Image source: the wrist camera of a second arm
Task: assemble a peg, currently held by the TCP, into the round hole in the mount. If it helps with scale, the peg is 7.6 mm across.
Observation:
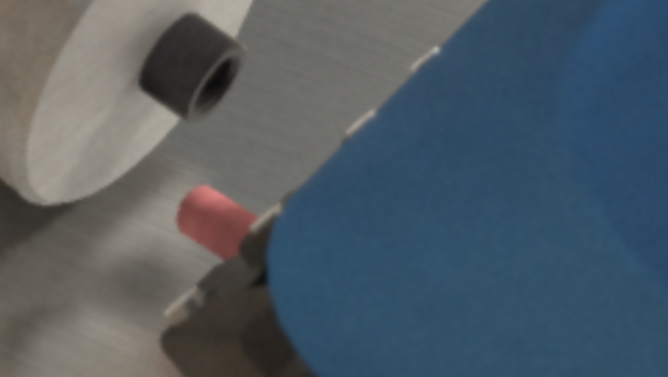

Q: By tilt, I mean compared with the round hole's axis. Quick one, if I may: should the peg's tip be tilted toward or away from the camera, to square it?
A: Toward
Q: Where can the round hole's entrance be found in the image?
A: (217, 85)
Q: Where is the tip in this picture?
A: (192, 208)
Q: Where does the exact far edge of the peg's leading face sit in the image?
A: (203, 214)
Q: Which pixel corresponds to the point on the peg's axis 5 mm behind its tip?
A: (217, 223)
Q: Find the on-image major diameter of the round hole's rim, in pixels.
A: 61
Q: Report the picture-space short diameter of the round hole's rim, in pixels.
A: 19
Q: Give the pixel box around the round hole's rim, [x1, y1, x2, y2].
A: [197, 60, 236, 110]
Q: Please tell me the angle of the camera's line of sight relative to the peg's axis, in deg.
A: 54
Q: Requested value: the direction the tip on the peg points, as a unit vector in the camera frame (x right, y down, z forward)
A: [-0.63, -0.34, 0.69]
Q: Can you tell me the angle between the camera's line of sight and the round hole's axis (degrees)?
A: 71
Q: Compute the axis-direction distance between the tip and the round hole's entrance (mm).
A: 6
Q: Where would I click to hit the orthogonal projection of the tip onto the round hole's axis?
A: (252, 110)
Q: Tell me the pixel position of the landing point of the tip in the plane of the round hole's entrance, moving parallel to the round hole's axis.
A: (158, 182)
